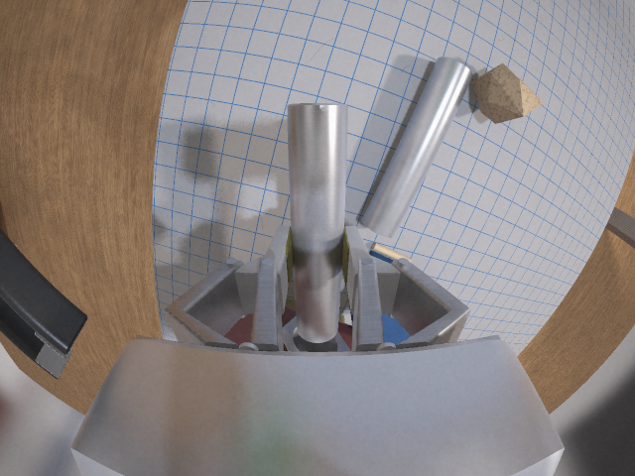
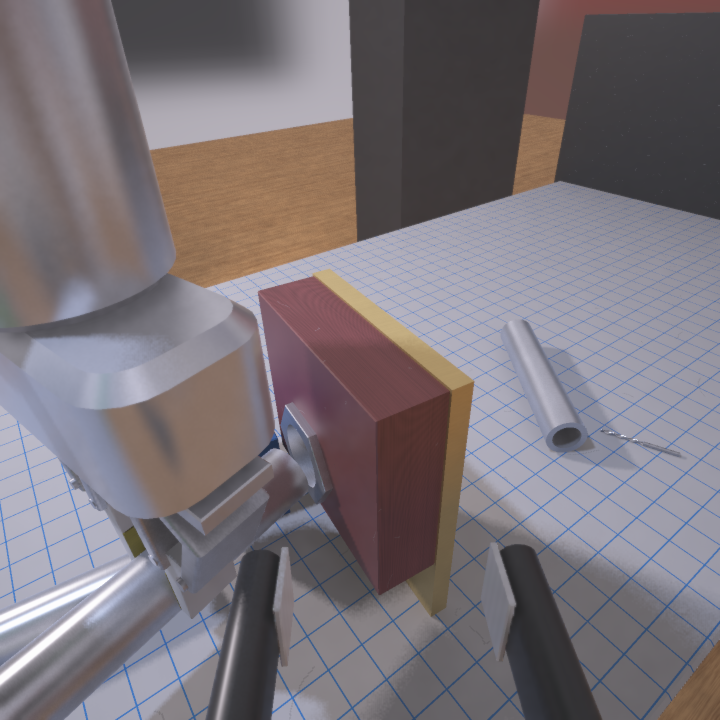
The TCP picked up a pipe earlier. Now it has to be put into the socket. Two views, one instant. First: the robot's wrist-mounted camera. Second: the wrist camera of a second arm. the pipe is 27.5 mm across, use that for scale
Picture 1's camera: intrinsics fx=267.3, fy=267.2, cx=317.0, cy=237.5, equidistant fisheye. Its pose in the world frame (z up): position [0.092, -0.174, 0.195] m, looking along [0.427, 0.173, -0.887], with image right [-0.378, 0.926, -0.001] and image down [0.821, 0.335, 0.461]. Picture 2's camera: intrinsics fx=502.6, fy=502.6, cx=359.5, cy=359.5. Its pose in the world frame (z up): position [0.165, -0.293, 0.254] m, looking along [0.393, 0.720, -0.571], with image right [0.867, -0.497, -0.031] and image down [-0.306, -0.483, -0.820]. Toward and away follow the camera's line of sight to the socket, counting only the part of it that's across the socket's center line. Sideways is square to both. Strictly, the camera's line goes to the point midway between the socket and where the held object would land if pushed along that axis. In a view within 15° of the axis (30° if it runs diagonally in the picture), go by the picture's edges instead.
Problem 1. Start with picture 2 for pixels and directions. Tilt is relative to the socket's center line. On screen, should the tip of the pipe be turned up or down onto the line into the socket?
down

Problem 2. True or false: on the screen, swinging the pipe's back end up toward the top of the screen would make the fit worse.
False

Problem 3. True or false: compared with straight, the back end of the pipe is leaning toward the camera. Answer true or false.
true

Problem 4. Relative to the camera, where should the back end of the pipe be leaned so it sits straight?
Away from the camera

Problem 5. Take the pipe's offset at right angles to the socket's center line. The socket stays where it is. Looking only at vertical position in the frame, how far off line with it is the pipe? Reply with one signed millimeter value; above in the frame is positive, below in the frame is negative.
-4.8 mm

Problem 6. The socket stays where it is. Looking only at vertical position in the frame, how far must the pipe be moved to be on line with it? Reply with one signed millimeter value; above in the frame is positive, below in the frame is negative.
+4.8 mm

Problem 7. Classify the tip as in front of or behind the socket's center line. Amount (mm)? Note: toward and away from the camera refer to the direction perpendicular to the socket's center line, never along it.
behind, 2.1 mm

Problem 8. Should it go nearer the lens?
Yes
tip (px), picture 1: (317, 327)
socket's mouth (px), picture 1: (315, 341)
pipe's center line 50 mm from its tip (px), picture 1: (317, 265)
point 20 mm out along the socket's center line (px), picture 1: (327, 322)
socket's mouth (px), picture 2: (300, 455)
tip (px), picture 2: (287, 471)
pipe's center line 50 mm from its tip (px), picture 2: (204, 543)
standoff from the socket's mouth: 8.4 mm
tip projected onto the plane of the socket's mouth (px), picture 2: (303, 465)
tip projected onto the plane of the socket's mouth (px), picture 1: (312, 335)

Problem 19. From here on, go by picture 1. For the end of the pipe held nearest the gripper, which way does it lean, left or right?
left

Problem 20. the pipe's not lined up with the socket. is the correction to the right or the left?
to the right

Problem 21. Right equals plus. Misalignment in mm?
-3.8 mm

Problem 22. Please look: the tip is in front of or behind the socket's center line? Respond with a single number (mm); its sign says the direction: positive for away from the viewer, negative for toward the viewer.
3.6

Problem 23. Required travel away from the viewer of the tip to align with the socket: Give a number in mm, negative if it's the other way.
-3.6
